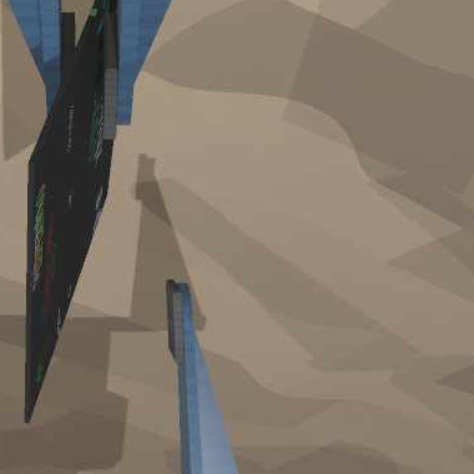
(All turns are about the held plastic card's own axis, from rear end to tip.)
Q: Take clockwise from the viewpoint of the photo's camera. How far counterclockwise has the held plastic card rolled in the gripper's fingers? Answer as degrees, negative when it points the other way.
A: -17
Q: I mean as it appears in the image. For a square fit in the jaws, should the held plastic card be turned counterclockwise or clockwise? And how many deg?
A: 17 degrees counterclockwise
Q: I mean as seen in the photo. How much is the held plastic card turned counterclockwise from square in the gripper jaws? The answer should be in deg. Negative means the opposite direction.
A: -17
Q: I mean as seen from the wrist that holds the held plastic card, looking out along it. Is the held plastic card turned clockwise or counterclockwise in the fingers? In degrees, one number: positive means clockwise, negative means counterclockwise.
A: 17
